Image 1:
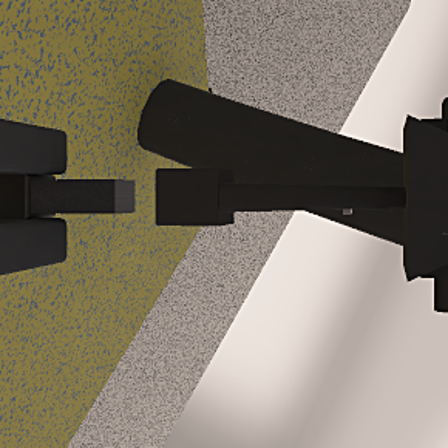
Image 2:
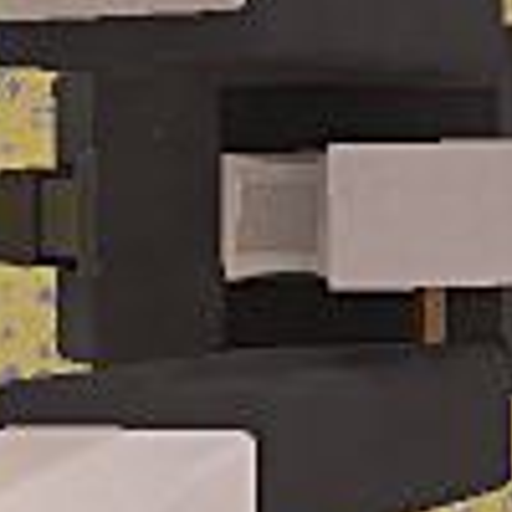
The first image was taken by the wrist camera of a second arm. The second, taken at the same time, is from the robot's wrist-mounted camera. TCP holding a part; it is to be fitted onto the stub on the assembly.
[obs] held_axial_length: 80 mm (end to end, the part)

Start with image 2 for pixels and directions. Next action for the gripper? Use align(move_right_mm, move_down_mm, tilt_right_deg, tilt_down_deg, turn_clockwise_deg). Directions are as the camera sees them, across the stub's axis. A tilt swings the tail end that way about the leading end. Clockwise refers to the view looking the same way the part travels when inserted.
align(0.0, 0.1, 0, 0, 0)
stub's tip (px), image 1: (125, 196)
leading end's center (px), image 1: (166, 196)
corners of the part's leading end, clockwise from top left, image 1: (154, 168), (176, 170), (176, 222), (154, 225)
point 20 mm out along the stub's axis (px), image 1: (222, 196)
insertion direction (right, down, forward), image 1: [-0.92, 0.00, 0.39]
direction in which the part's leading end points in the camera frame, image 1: [-0.92, 0.00, 0.39]
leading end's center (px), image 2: (175, 214)
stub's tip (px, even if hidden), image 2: (154, 215)
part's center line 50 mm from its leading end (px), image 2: (340, 214)
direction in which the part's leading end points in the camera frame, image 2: [-0.35, 0.02, 0.94]
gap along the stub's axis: 9 mm
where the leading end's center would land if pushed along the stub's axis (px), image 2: (154, 214)
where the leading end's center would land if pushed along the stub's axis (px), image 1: (125, 196)
